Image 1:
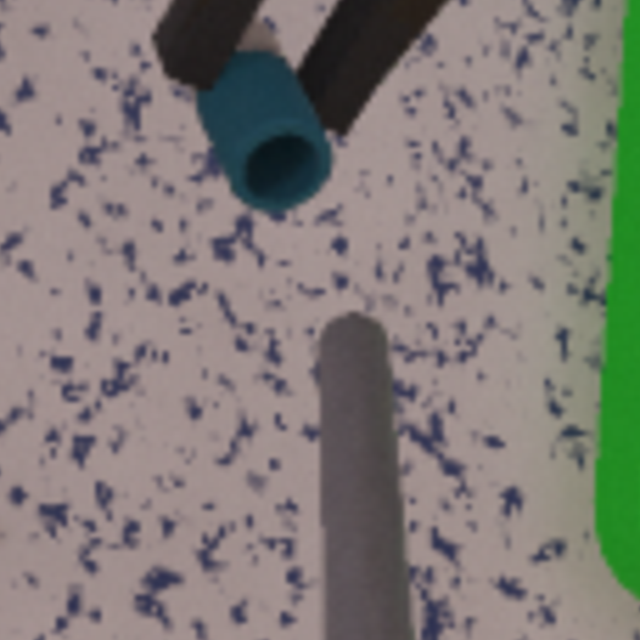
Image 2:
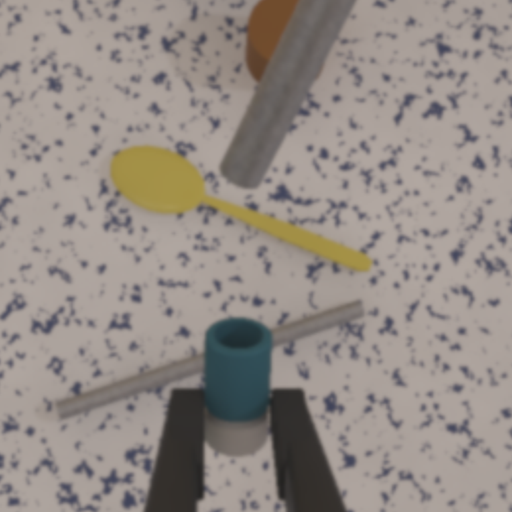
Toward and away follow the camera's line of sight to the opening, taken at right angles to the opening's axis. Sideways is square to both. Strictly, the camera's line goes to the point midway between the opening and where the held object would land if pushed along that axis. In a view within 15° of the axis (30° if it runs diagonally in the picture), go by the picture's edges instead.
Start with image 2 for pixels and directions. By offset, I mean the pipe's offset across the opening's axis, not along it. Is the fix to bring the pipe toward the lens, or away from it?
Toward the lens, 2.0 mm.
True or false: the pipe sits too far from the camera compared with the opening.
True
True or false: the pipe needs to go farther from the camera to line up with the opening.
False
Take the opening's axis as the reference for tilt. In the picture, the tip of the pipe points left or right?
left
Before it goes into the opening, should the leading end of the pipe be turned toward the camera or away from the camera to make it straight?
toward
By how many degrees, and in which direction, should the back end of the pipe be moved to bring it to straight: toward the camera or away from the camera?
7.2°, away from the camera
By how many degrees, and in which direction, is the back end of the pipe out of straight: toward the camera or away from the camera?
7.2°, toward the camera
